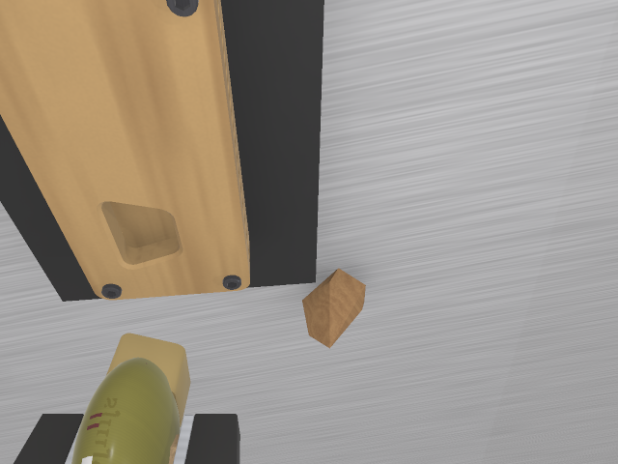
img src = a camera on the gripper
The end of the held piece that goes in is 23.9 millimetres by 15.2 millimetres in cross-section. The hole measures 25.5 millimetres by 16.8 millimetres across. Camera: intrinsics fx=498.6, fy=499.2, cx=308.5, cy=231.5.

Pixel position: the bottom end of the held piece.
[159, 363]

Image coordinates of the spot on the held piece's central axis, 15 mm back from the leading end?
[143, 416]

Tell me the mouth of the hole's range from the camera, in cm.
14.2 cm

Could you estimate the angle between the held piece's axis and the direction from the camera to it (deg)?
54

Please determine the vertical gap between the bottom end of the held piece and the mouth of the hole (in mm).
29.7

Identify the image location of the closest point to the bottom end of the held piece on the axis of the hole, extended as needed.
[127, 331]

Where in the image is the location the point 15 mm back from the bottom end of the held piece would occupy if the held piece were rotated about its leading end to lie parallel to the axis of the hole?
[152, 421]

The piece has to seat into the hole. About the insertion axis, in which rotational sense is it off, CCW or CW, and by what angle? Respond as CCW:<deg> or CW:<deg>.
CW:2

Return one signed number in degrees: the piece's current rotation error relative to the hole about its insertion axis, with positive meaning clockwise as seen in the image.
2

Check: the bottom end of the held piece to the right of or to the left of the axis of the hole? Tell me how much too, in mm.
8.2 mm right

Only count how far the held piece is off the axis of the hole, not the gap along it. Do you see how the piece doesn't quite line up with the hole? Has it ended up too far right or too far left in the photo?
It's ended up too far right.

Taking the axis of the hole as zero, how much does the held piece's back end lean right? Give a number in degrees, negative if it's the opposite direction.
-8

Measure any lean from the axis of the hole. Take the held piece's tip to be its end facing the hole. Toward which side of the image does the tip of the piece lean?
Right

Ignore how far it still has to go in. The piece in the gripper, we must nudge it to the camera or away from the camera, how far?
To the camera, 14.1 mm.

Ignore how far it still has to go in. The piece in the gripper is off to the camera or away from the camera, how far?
Away from the camera, 14.1 mm.

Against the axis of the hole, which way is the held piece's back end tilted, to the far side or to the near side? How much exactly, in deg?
8° to the near side
